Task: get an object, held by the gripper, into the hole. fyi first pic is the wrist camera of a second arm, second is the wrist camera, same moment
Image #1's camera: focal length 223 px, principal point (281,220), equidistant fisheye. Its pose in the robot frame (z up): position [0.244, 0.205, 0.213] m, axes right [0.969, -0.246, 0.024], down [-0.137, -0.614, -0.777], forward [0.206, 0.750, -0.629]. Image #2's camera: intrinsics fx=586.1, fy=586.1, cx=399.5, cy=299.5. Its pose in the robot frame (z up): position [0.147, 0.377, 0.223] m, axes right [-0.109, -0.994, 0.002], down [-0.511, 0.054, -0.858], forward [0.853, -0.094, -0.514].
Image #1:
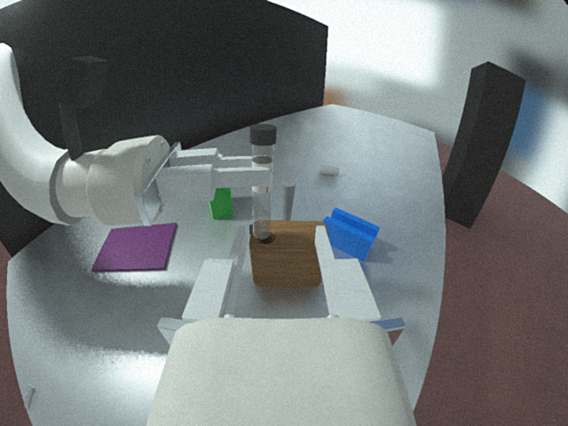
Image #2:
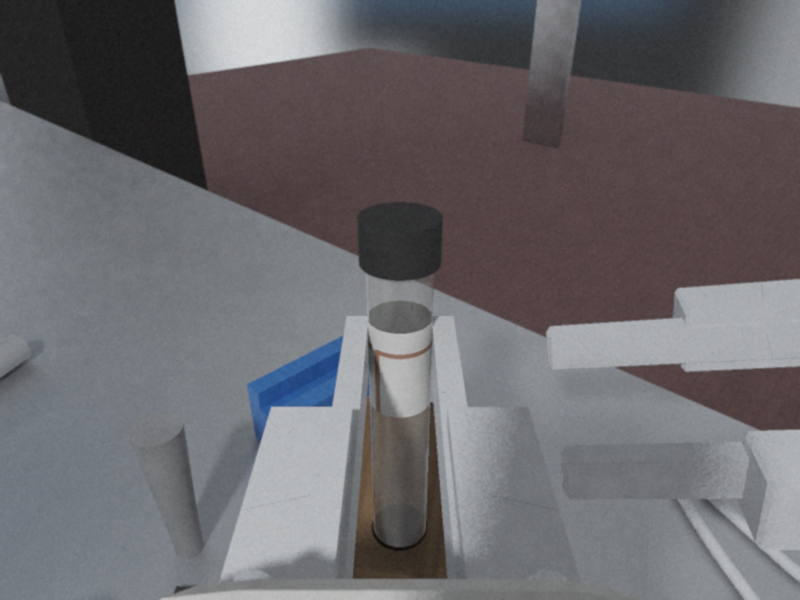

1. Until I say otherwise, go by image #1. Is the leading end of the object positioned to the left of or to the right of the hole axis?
Left
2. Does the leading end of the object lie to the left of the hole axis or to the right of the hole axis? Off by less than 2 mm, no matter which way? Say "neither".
Left
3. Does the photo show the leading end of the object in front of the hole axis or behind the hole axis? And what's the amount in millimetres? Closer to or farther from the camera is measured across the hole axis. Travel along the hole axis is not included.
In front, 0.5 mm
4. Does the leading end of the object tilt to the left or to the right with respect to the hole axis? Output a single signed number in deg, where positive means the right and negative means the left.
-2
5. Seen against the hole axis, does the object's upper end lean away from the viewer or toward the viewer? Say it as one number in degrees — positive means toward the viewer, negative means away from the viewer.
0
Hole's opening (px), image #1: (266,237)
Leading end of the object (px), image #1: (261,233)
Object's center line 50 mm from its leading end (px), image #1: (262,189)
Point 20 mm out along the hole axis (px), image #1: (265,222)
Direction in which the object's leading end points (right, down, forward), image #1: [-0.06, 0.78, 0.62]
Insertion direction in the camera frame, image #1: [-0.02, 0.78, 0.63]
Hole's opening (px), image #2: (399,526)
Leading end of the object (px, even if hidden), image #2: (400,527)
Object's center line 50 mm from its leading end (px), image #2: (400,401)
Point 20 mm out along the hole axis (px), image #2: (399,483)
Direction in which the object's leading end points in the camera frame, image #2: [0.00, 0.88, 0.48]
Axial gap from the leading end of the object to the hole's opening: 5.5 mm
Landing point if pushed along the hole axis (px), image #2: (399,538)
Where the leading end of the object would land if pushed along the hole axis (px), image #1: (261,238)
